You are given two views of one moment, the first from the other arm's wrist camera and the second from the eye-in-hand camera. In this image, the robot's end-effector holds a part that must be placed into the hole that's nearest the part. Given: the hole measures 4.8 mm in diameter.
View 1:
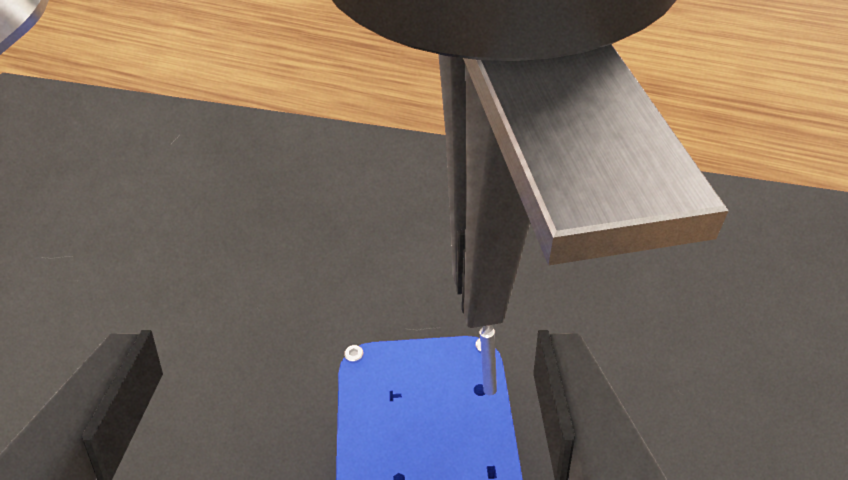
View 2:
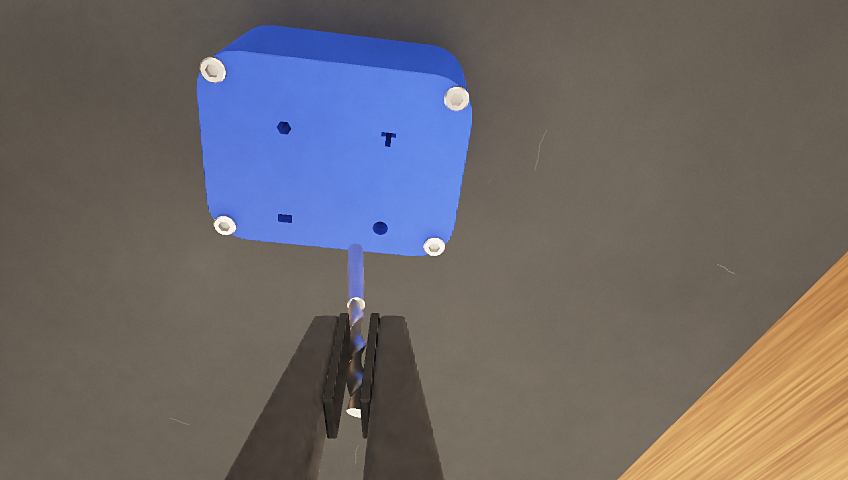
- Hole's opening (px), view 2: (380,228)
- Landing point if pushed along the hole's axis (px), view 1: (488,406)
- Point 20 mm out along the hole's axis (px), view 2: (375,263)
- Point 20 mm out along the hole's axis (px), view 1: (482,358)
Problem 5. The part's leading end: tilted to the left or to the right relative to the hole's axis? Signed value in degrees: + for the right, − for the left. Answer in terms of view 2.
-6
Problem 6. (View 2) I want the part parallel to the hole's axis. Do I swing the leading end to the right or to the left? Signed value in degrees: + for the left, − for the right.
-6
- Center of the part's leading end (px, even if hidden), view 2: (355,249)
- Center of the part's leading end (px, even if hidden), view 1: (490,390)
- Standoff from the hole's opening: 10 mm
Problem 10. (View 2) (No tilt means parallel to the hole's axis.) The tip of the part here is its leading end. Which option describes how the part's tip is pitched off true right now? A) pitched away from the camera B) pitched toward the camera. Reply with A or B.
A
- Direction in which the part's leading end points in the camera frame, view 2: [-0.12, -0.46, 0.88]
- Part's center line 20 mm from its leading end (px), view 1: (488,351)
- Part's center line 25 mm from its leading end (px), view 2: (356,295)
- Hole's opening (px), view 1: (480,390)
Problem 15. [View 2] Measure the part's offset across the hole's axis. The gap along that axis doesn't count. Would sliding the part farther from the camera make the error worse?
Yes
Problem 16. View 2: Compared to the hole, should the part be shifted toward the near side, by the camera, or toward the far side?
Toward the near side, 3 mm.
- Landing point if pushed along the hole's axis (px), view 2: (359,231)
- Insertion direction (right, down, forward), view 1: [0.02, 0.68, 0.73]
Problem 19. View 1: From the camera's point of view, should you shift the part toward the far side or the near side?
The far side
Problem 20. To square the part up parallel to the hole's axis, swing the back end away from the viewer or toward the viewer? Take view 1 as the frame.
Toward
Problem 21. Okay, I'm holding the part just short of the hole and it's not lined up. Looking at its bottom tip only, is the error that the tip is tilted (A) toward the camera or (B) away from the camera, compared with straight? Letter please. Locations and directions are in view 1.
A
